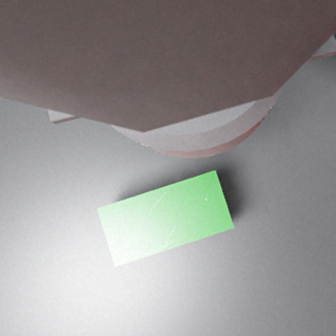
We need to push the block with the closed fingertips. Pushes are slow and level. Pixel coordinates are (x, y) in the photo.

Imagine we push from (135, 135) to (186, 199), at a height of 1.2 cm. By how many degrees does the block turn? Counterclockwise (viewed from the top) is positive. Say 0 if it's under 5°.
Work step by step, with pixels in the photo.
In the photo, it goes mostly down.
The center of mass is at (169, 215).
The push's line passes right of the center of mass.
Pushing down, right of the center of mass, turns it clockwise.
Answer: -20
